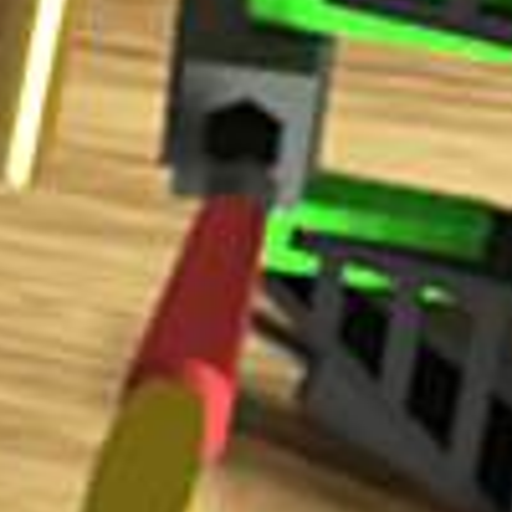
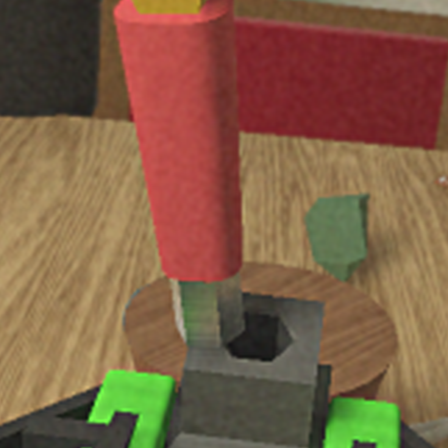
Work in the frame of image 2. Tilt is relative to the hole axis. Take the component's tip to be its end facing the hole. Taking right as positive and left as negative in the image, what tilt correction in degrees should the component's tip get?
-7°

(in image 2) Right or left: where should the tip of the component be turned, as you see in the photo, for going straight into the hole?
left

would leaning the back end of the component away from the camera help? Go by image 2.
no

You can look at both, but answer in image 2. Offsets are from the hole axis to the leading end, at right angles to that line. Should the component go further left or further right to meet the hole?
right

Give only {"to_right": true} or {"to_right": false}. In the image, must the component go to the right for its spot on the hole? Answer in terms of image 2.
{"to_right": true}
